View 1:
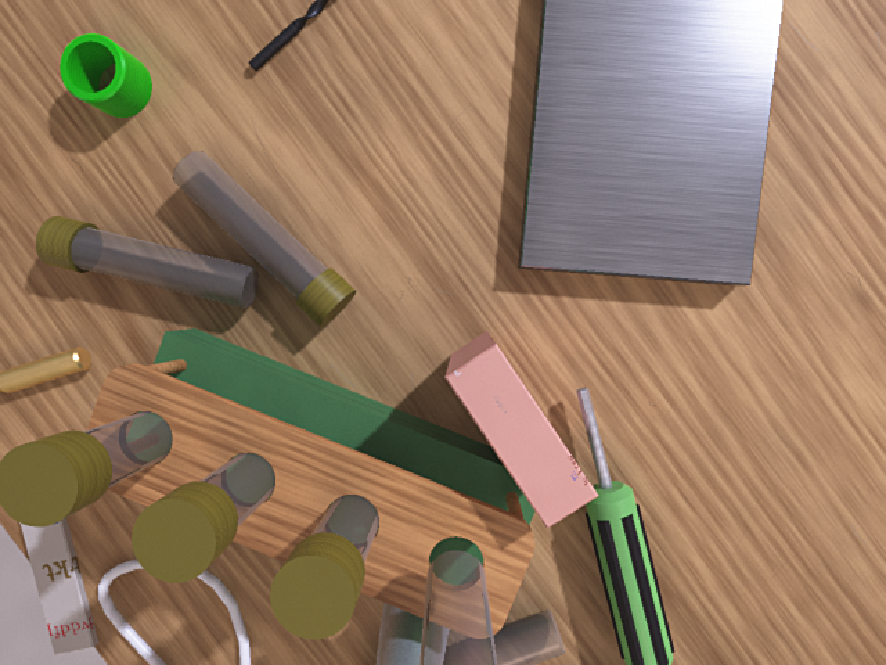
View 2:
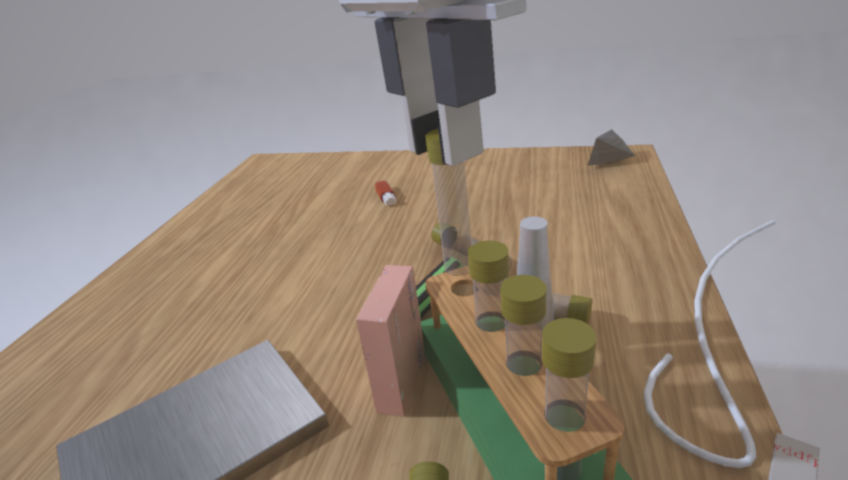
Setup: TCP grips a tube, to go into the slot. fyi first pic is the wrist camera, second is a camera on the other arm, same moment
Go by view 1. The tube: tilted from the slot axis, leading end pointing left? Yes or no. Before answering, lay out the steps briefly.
Leading end at (456, 577)
30 mm back along its center line: (457, 636)
If it were straight, that would be at (454, 636)
The difference has a component of 3.5 px right
At about 4.0 px/mm, that's 3.5 / 4.0 = 0.9 mm
Its back end leans asin(0.9 / 30) = 2° that way, so its leading end points left
So: Yes
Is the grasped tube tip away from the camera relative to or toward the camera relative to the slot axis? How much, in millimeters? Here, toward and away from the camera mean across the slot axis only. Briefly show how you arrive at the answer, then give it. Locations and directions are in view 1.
View 1: leading end at (456, 577), slot at (456, 563)
View 2: leading end at (459, 269), slot at (465, 287)
Let g be the gap along the axis, d the offset away from view 1's camera, and s the offset to the right in view 1
s ≈ 0.1 mm
In view 1 it looks 3.9 mm out along the axis: 0.43 g + 0.9 d = 3.9
In view 2 it looks 11.7 mm out along the axis: 0.81 g + 0.39 d + 0.44 s = 11.7
Solving: g = 16.0 mm, d = -3.3 mm
So: Toward, 3.3 mm
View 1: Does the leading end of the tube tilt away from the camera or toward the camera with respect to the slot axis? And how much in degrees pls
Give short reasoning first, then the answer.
Leading end at (456, 577)
30 mm back along its center line: (457, 636)
If it were straight, that would be at (454, 636)
The difference has a component of 0.5 px away from the camera
At about 3.88 px/mm, that's 0.5 / 3.88 = 0.1 mm
Its back end leans asin(0.1 / 30) = 0° that way
So: 0°
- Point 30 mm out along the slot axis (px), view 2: (461, 247)
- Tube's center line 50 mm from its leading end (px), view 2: (451, 195)
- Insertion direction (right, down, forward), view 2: [0.10, 0.86, 0.50]
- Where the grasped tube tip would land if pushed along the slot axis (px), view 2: (461, 289)
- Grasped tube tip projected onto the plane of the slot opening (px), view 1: (456, 554)
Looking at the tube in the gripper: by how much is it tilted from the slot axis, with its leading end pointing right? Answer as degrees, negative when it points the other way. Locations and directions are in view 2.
1
